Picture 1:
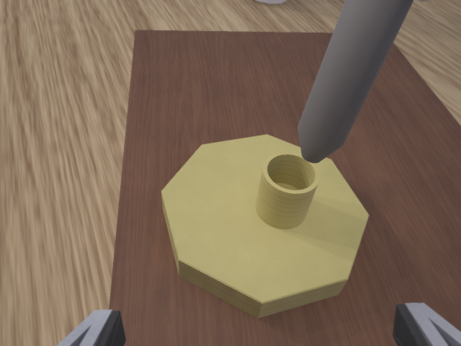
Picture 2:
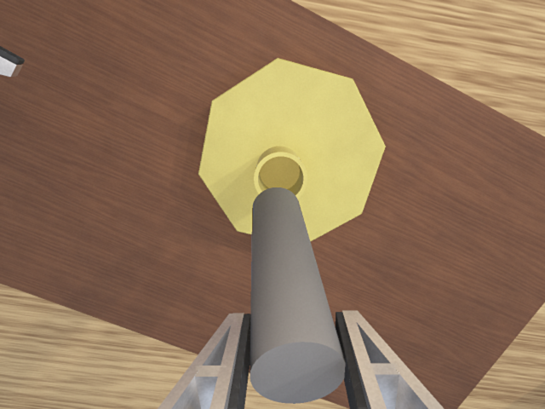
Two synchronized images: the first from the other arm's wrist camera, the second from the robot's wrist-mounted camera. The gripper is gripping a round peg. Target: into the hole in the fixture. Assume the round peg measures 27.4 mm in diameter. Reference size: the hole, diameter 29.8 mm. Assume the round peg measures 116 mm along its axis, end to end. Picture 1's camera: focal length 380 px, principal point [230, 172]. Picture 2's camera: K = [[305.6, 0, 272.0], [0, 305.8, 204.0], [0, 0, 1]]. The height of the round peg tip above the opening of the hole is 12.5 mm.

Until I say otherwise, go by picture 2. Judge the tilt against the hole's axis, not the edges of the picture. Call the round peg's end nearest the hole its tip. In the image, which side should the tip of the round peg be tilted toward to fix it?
Right

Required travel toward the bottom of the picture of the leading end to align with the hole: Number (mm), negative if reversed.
-8.4

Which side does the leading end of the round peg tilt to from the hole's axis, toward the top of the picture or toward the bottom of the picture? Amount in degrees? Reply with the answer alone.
up, 10.5 degrees

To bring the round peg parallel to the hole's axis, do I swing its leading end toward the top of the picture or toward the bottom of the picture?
down
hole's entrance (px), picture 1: [291, 171]
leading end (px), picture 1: [311, 156]
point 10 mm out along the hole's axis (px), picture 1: [294, 160]
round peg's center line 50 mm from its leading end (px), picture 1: [344, 79]
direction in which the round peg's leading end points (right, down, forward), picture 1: [-0.21, 0.76, 0.62]
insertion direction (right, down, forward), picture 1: [-0.08, 0.68, 0.73]
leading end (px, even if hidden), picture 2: [274, 196]
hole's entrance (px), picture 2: [280, 179]
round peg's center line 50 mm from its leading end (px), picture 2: [280, 242]
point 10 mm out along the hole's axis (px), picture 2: [281, 182]
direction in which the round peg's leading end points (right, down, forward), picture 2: [-0.05, -0.46, 0.89]
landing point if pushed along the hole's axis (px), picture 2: [274, 191]
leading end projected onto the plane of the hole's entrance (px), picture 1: [306, 171]

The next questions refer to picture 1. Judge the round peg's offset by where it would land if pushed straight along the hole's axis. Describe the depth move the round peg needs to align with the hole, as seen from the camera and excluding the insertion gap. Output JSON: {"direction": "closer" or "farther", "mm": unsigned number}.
{"direction": "closer", "mm": 3.8}

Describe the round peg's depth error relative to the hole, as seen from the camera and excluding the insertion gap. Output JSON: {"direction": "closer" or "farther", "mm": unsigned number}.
{"direction": "farther", "mm": 3.8}

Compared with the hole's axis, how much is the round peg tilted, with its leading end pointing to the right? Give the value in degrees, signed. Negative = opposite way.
-4.6
